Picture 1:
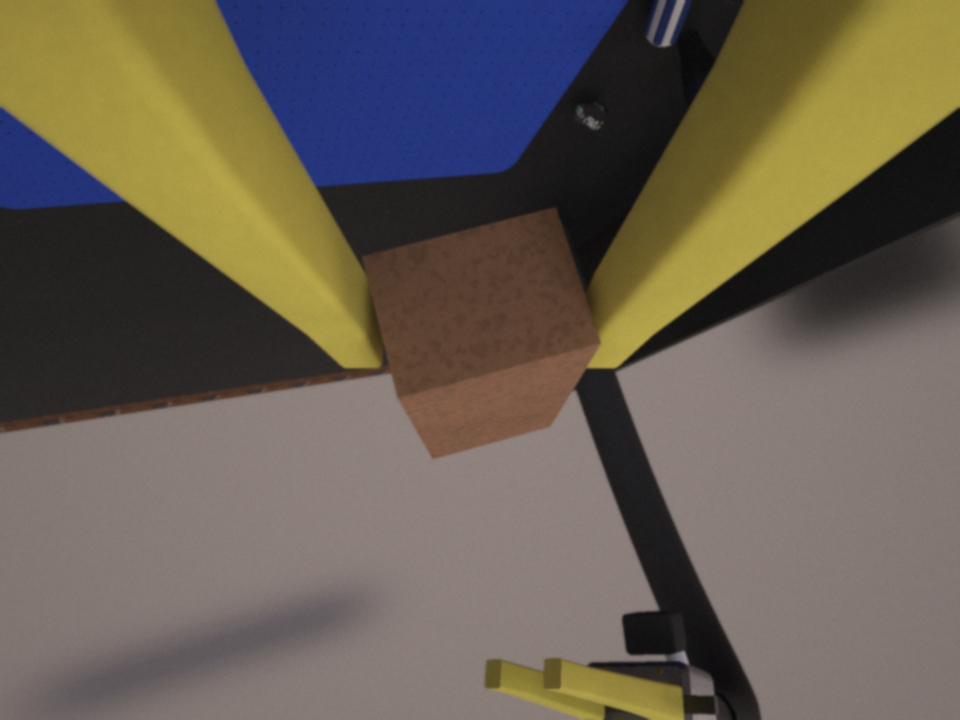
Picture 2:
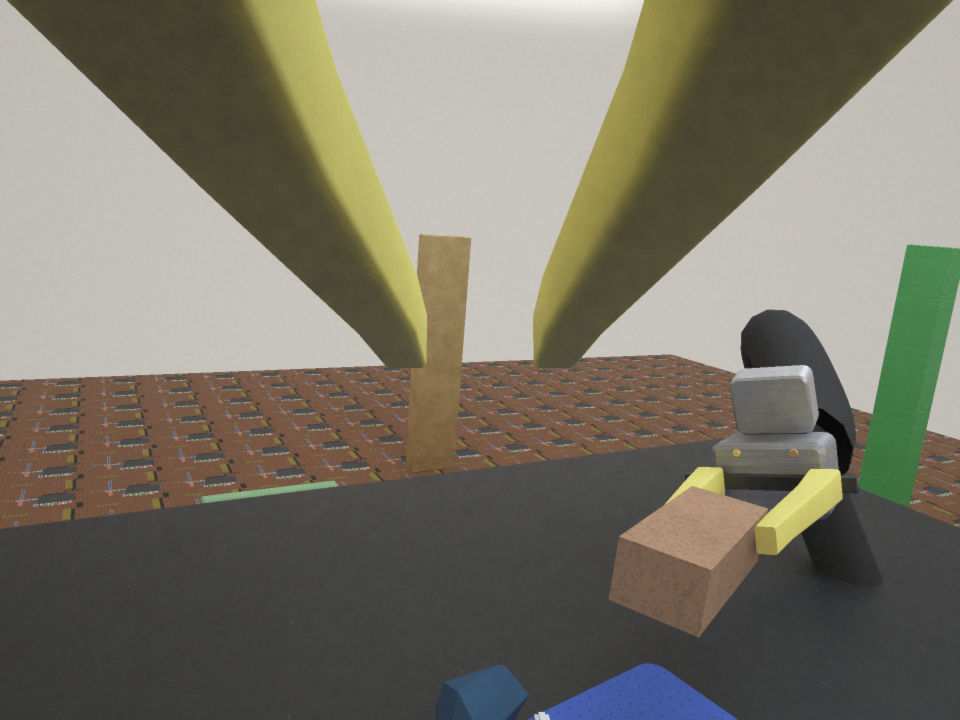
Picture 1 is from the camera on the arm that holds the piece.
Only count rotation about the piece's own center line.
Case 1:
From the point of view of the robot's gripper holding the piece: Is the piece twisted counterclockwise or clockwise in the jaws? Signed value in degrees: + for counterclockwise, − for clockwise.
16
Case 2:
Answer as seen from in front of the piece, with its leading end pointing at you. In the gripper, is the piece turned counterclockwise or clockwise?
Clockwise
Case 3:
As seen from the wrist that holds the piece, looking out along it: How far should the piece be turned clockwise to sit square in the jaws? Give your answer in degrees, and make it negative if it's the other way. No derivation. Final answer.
16
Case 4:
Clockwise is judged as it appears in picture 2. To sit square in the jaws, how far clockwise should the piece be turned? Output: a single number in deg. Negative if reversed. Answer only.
-16
